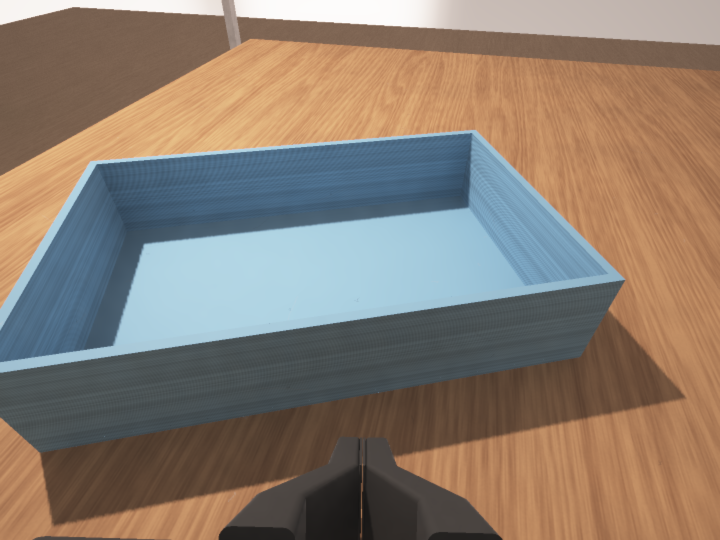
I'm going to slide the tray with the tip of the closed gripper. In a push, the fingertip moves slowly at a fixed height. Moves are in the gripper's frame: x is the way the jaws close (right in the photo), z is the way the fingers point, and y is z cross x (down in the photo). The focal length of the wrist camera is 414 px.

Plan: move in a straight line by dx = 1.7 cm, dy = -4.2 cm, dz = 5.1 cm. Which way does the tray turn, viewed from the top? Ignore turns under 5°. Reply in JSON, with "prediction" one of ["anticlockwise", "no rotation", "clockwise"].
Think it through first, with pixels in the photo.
The push goes from (362, 474) to (405, 313).
In the photo, it goes mostly up.
The center of mass is at (314, 263). Projected to the push's height, it's at (313, 257).
The push's line passes right of the center of mass.
Pushing up, right of the center of mass, turns it counterclockwise.
Answer: {"prediction": "anticlockwise"}
